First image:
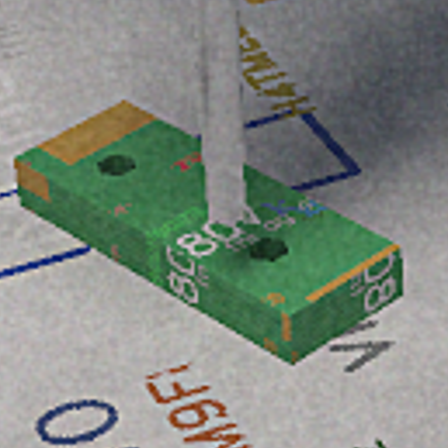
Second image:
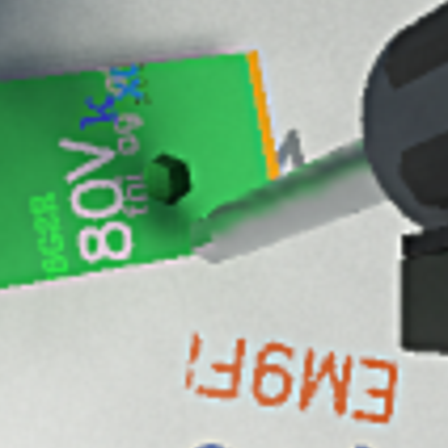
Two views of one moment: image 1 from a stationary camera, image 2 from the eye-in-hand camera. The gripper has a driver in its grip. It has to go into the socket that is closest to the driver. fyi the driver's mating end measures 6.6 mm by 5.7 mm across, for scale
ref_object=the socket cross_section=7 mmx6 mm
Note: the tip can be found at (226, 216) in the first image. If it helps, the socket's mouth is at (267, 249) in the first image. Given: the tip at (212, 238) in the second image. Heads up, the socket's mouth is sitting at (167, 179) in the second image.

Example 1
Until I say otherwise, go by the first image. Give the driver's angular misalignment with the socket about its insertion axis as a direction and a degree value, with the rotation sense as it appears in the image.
clockwise 11 deg
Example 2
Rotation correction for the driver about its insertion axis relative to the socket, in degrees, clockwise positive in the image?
-11
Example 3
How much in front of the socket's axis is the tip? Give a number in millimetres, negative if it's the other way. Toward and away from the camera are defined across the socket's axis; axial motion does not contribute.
6
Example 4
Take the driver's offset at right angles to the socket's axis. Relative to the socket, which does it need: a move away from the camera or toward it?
away
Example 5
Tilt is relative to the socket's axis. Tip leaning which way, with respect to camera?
Toward the camera.
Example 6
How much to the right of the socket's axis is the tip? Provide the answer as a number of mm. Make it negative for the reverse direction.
-6
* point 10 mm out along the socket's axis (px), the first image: (264, 197)
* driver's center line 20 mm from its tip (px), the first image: (221, 102)
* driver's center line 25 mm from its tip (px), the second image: (275, 211)
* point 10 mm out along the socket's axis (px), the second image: (193, 171)
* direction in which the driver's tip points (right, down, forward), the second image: [-0.40, 0.05, 0.92]
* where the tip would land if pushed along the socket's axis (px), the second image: (183, 243)
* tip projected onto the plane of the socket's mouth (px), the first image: (231, 273)
